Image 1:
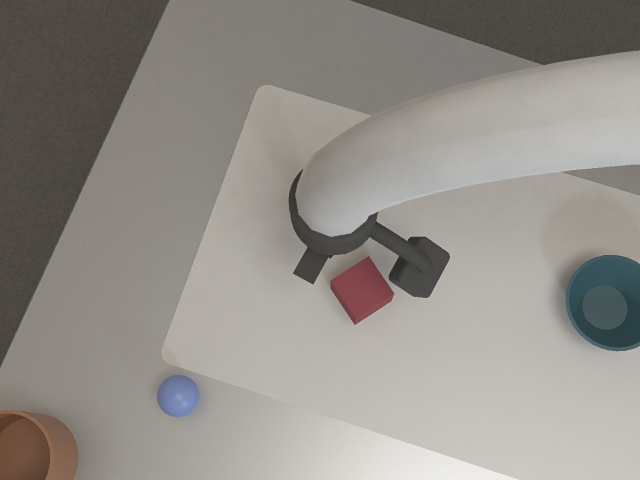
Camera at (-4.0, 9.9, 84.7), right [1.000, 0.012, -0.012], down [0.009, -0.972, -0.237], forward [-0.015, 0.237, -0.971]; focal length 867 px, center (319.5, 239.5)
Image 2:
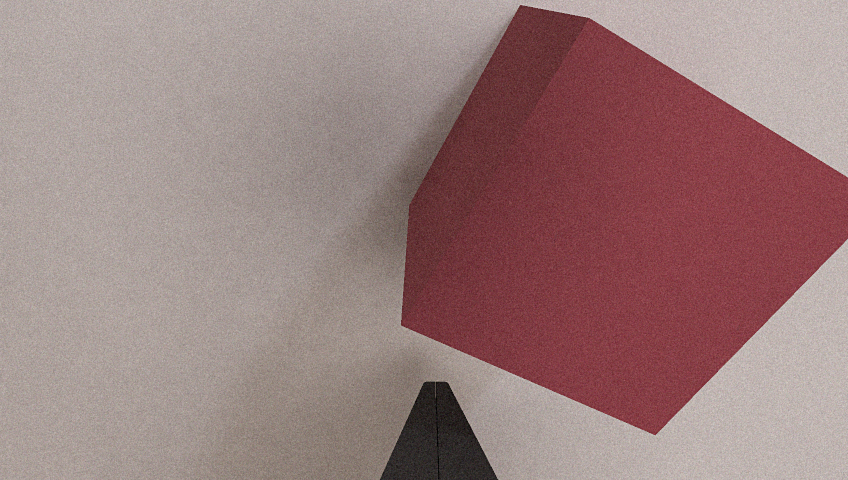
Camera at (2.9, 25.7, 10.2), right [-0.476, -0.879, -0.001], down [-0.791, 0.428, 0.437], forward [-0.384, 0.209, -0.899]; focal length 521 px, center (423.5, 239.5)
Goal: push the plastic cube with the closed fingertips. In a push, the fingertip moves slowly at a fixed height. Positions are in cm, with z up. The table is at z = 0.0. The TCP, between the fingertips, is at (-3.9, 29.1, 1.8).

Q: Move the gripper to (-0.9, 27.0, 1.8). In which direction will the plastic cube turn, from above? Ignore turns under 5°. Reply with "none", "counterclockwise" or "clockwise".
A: clockwise

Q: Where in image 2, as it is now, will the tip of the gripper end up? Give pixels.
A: (462, 233)

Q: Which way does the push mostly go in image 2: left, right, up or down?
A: up

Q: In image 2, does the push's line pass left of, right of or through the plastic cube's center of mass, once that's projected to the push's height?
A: Left of it
